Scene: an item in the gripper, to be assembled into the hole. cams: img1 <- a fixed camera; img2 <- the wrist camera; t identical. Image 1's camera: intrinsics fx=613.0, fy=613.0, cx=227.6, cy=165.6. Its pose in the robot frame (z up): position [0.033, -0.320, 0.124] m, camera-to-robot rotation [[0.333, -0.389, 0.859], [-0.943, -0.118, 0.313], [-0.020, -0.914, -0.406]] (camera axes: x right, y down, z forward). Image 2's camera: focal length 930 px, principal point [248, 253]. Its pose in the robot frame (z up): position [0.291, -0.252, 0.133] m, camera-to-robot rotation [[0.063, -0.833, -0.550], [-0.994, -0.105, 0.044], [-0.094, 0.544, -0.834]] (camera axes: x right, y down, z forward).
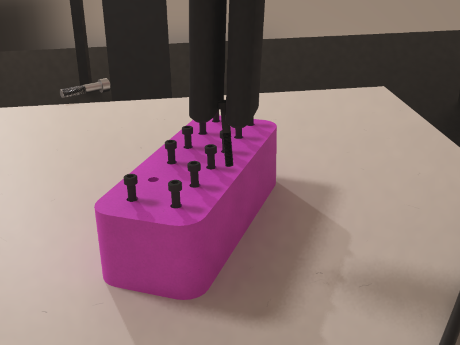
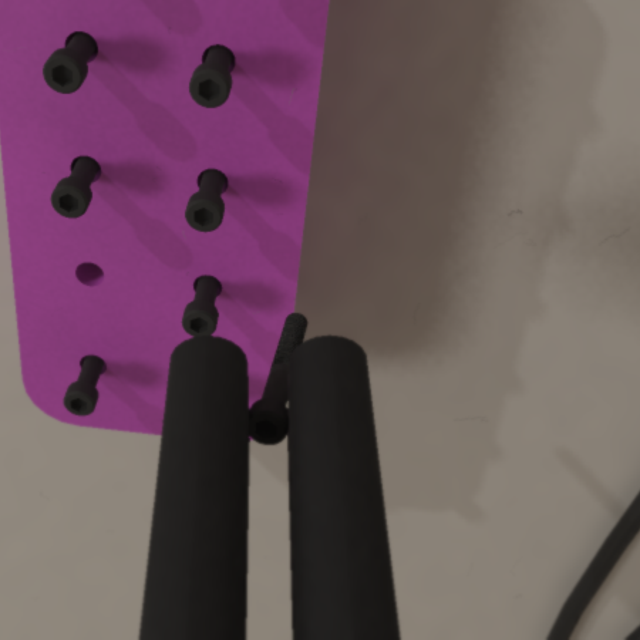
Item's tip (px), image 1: [229, 165]
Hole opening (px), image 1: [153, 179]
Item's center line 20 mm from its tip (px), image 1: [224, 109]
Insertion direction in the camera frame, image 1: [0.02, 0.91, 0.41]
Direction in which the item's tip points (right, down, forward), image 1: [0.08, 0.96, 0.28]
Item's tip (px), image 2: [296, 321]
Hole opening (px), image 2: [89, 274]
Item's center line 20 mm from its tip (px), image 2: [270, 413]
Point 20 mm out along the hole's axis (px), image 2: [50, 367]
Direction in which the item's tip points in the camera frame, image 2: [0.19, -0.44, 0.88]
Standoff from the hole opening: 8.5 mm
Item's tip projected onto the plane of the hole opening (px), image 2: [299, 284]
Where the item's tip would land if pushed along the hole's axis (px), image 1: [229, 187]
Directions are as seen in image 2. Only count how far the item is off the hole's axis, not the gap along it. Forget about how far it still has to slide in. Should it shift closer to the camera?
No
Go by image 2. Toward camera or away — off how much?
7.0 mm toward the camera.
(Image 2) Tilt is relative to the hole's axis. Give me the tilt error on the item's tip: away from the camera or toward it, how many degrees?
Away from the camera, 5°
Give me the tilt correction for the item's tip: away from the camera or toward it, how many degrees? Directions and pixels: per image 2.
Toward the camera, 5°
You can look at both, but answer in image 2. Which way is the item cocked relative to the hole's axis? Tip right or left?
Right
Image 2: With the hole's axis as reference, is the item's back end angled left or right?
Left
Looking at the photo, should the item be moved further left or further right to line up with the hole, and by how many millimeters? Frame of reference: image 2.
Further left, 28.4 mm
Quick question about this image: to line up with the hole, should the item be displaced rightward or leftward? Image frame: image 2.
It should be displaced leftward.
